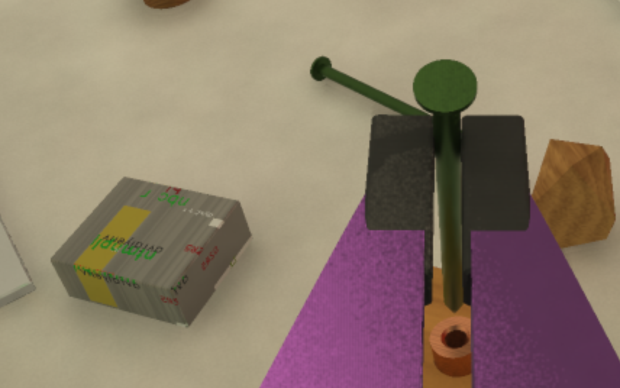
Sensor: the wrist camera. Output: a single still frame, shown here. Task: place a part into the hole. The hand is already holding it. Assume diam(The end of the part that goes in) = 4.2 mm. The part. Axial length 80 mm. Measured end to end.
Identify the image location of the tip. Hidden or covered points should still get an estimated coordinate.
[454, 312]
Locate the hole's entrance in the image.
[455, 336]
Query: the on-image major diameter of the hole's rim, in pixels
23 px
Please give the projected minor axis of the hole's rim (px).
18 px
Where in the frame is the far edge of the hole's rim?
[453, 328]
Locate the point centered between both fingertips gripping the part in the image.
[447, 131]
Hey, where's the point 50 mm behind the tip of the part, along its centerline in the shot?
[449, 190]
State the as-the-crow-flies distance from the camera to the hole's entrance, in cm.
22.0 cm
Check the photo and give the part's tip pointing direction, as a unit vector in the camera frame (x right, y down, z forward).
[0.01, 0.55, 0.84]
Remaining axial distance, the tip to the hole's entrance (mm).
3 mm
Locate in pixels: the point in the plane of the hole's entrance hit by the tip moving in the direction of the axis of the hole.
[456, 321]
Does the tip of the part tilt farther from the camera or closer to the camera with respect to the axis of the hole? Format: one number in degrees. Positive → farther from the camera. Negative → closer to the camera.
18
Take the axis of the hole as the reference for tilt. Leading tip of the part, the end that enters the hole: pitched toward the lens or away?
Away
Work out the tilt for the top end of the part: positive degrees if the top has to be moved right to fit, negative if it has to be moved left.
-3°
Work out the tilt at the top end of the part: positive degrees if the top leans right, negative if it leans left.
+3°
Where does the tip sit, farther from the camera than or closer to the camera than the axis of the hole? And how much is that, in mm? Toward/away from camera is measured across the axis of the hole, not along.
Farther, 4 mm
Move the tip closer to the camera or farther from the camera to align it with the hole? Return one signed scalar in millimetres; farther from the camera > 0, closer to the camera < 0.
-4
